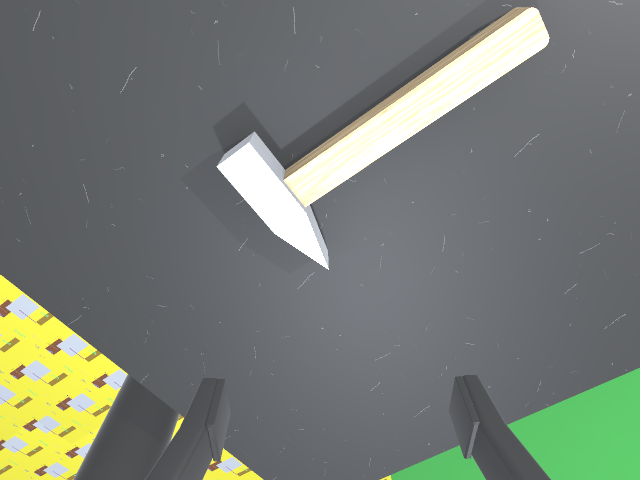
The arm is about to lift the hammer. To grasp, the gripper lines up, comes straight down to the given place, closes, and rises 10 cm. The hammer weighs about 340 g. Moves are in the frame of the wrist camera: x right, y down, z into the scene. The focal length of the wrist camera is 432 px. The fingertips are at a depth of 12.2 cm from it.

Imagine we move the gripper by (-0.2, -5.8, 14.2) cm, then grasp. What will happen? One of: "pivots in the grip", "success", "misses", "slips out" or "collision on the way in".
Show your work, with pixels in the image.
Open fingertips: (274, 217) and (377, 216)
Their height above the table: 1.3 cm
Way in: a finger hits the hammer at (271, 214).
Answer: collision on the way in

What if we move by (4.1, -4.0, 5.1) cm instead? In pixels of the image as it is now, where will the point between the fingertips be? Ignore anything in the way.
(436, 248)

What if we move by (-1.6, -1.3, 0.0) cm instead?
(282, 347)

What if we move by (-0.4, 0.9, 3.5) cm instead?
(324, 385)

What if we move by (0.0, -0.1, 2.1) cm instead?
(336, 369)
